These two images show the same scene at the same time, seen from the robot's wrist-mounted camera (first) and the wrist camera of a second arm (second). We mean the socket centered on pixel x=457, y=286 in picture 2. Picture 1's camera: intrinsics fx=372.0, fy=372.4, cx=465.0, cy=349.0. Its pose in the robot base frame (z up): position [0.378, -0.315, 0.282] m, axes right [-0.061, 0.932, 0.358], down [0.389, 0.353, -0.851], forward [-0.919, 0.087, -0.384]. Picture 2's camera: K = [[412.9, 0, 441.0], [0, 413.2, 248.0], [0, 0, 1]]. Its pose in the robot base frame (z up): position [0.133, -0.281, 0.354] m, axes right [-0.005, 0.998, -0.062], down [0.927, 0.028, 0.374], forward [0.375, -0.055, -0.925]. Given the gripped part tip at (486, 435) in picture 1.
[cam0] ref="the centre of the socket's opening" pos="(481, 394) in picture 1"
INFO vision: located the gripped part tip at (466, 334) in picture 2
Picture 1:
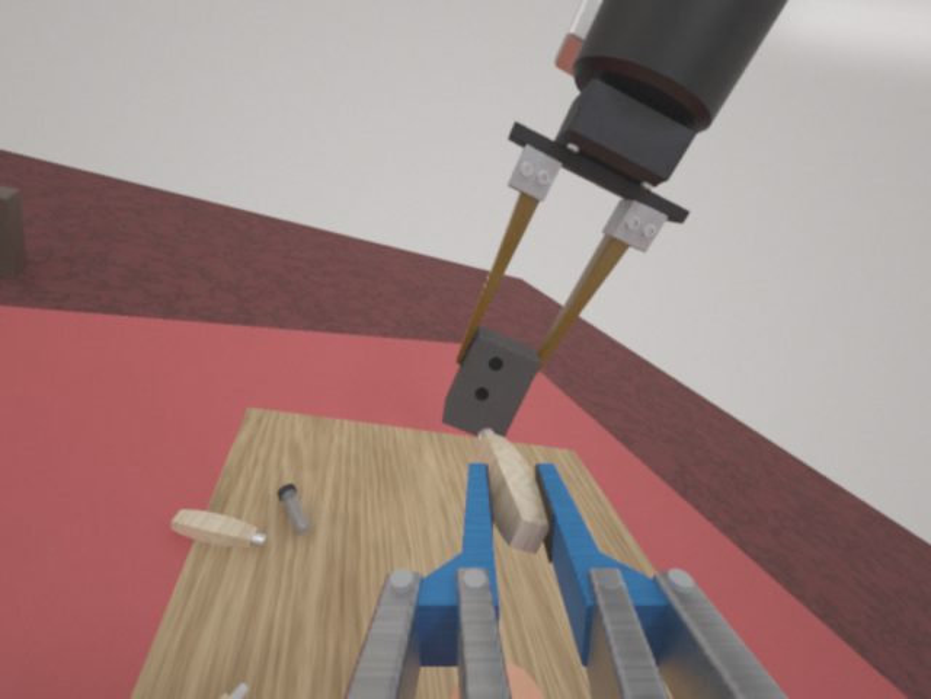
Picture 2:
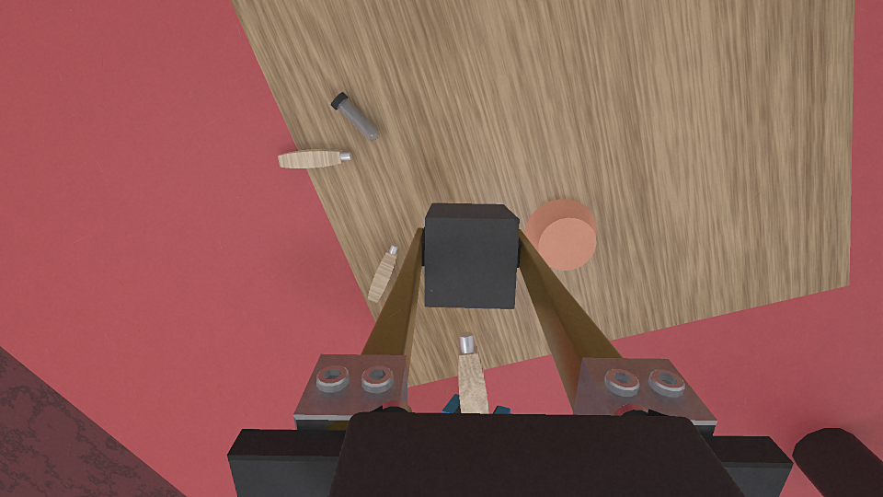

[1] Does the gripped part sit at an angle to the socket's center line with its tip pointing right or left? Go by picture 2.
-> Left
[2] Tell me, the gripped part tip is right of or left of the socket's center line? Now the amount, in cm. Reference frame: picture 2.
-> Right, 0.43 cm
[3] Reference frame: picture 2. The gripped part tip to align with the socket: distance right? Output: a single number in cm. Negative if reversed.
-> -0.43
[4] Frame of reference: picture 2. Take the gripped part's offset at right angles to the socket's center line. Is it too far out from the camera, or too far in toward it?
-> Too far out from the camera, 8.5 mm.
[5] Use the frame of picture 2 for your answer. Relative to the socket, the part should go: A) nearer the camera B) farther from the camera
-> A
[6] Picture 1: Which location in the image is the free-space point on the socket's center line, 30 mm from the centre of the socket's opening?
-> (484, 419)
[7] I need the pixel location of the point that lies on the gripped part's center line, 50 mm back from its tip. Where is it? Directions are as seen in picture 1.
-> (518, 510)
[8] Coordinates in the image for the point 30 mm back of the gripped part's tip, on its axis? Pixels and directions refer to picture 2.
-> (473, 393)
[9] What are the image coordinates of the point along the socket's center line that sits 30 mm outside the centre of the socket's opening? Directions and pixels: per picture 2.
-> (456, 350)
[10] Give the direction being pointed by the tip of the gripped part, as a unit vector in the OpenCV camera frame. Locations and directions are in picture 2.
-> [-0.12, -0.98, -0.16]
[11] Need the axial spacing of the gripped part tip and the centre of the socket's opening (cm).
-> 2.58 cm
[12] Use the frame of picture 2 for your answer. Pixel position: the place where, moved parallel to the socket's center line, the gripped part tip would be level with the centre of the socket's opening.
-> (467, 281)
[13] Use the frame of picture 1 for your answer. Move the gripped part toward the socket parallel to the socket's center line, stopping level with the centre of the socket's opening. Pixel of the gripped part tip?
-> (483, 411)
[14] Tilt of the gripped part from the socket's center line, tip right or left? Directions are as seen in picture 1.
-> Left
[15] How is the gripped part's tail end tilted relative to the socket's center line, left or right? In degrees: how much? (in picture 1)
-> Right, 8.3°
